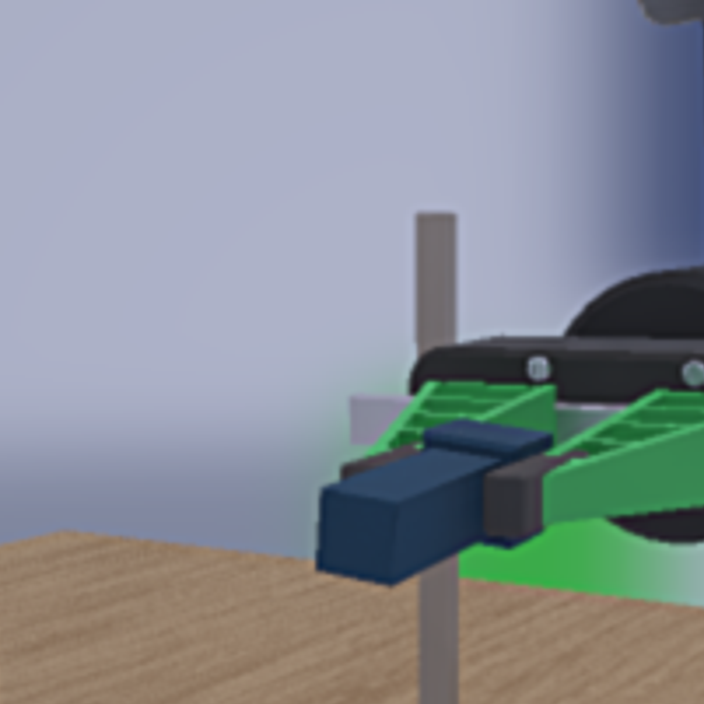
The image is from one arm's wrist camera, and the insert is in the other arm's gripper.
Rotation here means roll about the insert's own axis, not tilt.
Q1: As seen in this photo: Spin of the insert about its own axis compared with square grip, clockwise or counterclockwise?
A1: clockwise
